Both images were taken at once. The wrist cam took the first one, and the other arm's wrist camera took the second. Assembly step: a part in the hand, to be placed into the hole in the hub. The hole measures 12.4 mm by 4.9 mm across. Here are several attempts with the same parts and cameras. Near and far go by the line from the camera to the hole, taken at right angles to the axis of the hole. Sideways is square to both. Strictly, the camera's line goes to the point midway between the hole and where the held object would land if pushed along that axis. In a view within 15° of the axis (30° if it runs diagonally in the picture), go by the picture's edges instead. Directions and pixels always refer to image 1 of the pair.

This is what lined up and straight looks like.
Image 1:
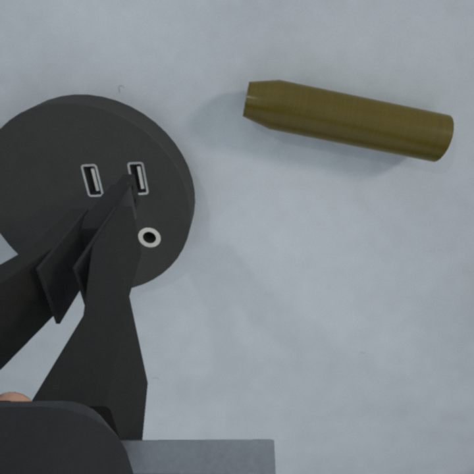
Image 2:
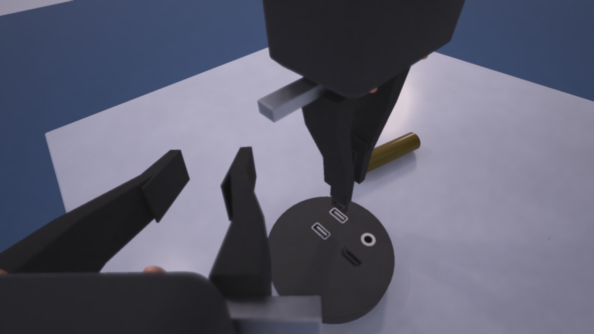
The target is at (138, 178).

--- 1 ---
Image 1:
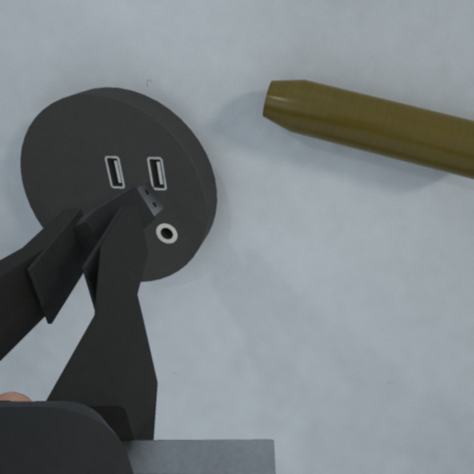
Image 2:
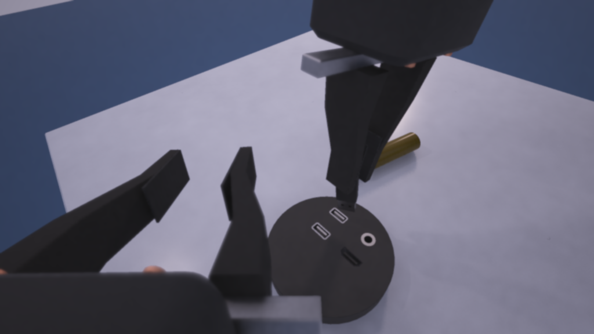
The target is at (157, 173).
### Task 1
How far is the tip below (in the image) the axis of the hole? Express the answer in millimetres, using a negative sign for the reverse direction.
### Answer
+5

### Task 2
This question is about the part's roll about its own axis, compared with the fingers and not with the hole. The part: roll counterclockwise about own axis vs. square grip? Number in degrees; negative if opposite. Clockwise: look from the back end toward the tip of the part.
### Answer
+27

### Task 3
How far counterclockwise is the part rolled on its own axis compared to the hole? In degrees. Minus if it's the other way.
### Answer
+28
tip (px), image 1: (153, 196)
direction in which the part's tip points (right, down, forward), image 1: [0.26, -0.40, 0.88]

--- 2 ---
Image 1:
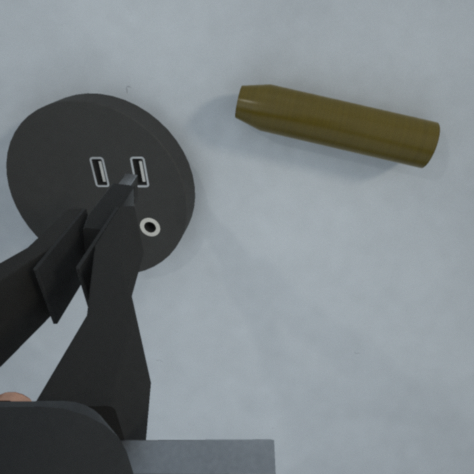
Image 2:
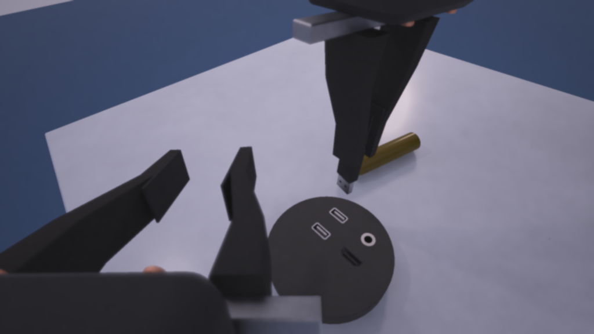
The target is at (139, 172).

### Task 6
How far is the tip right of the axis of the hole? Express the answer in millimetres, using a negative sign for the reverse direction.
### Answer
+6

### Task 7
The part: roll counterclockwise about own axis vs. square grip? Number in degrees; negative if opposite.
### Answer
-10

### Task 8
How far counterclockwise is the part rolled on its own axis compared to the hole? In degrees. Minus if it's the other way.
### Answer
-10
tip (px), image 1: (131, 188)
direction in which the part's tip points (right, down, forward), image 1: [0.03, -0.50, 0.87]

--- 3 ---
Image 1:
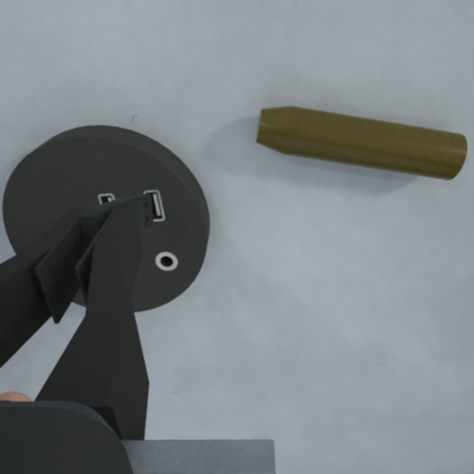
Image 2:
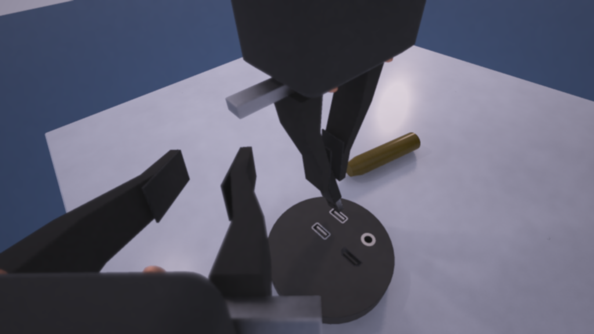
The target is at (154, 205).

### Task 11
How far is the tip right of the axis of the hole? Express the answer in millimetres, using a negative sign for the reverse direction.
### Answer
-2

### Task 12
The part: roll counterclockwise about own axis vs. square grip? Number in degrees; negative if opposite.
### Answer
-1

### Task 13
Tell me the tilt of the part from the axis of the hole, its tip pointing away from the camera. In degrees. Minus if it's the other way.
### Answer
+9

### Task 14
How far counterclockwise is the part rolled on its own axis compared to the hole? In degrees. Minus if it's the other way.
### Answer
-2
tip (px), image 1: (147, 209)
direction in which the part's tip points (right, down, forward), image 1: [0.19, -0.25, 0.95]
